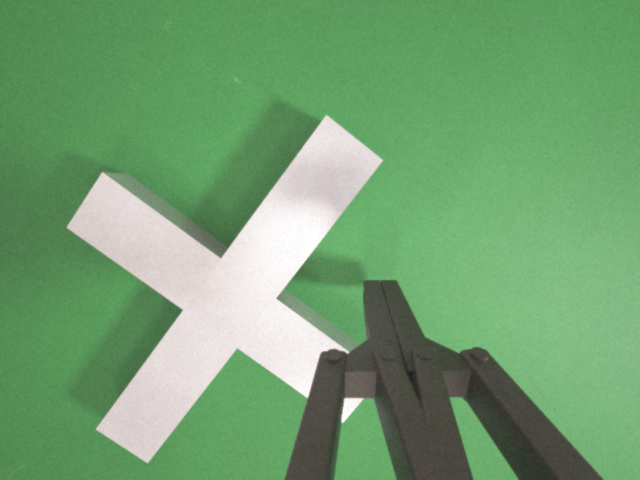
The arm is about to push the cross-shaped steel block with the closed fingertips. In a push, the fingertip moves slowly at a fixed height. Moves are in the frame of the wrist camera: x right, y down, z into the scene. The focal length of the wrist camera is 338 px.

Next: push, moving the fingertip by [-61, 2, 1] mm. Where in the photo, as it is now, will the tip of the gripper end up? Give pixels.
[231, 294]

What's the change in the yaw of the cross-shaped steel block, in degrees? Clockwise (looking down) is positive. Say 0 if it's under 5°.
0

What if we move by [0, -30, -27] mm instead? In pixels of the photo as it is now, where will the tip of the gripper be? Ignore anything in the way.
[393, 213]

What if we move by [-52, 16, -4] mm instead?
[250, 333]

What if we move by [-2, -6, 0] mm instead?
[374, 275]

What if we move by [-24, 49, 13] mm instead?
[320, 394]

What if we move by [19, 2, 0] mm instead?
[427, 295]

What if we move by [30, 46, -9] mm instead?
[463, 415]
